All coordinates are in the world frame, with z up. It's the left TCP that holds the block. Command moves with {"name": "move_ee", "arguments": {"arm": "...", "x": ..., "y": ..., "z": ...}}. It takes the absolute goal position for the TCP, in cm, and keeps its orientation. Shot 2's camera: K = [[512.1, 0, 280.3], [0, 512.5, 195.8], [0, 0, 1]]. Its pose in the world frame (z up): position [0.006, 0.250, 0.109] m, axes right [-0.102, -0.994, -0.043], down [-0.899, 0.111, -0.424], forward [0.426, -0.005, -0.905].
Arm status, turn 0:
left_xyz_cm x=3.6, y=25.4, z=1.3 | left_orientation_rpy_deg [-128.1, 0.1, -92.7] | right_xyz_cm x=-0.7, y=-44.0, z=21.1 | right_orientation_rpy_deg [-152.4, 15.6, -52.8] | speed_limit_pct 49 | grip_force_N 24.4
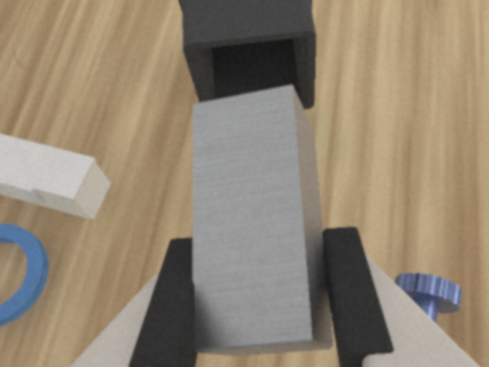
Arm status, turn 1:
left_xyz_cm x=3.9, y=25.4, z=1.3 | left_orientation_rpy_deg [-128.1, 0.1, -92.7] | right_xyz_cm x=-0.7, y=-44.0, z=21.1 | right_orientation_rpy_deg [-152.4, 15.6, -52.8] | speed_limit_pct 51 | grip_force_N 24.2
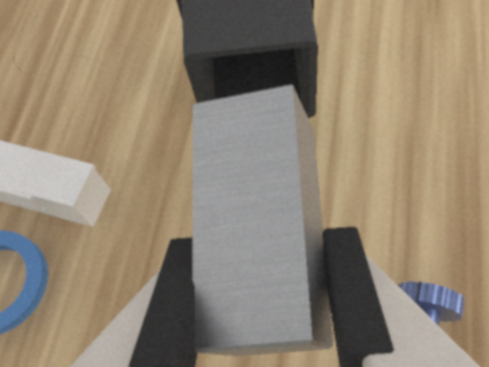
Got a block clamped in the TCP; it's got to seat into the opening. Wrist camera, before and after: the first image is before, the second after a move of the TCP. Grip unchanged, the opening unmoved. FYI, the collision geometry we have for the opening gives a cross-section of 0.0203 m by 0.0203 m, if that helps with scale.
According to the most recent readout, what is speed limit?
51%
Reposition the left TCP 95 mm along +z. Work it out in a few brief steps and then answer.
Now at x=3.9, y=25.4, z=1.3
Move by x=0.0, y=0.0, z=9.5
x: 3.9 + 0.0 = 3.9
y: 25.4 + 0.0 = 25.4
z: 1.3 + 9.5 = 10.8
Answer: {"name": "move_ee", "arguments": {"arm": "left", "x": 3.9, "y": 25.4, "z": 10.8}}
